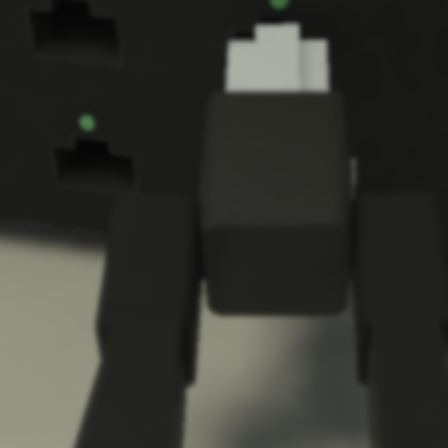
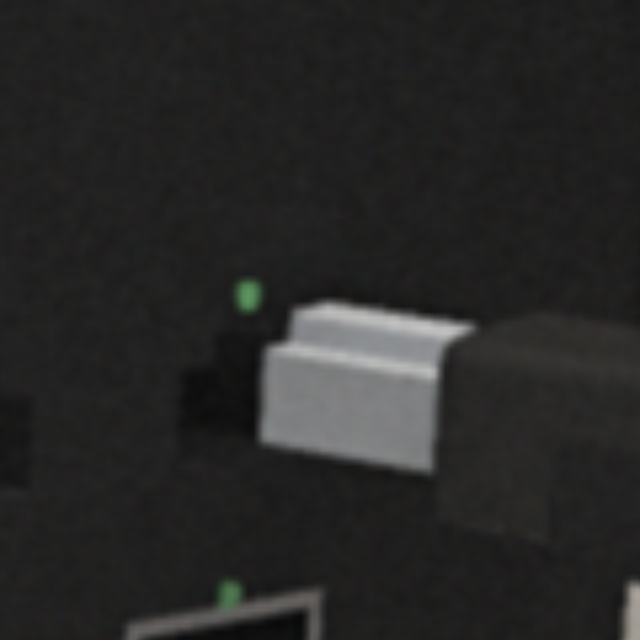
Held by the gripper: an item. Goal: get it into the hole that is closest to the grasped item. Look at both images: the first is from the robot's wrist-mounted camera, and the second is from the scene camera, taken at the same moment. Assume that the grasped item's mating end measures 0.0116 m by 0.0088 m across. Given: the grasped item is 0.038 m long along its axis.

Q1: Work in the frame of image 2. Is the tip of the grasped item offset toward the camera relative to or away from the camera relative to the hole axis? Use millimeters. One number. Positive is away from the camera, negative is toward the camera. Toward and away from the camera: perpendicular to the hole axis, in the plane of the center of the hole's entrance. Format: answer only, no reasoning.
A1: 0
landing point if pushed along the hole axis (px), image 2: x=248, y=370
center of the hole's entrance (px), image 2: x=238, y=411
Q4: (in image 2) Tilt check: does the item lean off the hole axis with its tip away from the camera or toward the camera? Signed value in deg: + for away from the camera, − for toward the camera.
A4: -11
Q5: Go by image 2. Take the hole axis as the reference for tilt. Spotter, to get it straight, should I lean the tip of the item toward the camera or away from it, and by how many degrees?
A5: Away from the camera, 11°
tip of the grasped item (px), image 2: x=303, y=384
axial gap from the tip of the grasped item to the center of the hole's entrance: 5 mm
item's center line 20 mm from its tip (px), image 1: x=277, y=164
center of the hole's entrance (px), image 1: x=280, y=58
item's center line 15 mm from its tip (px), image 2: x=485, y=415
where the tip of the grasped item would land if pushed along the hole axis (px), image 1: x=286, y=39
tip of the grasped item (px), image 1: x=277, y=63
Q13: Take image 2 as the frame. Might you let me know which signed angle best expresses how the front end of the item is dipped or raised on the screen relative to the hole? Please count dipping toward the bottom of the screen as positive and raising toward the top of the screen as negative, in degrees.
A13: +4°
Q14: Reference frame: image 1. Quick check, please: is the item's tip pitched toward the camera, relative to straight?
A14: No
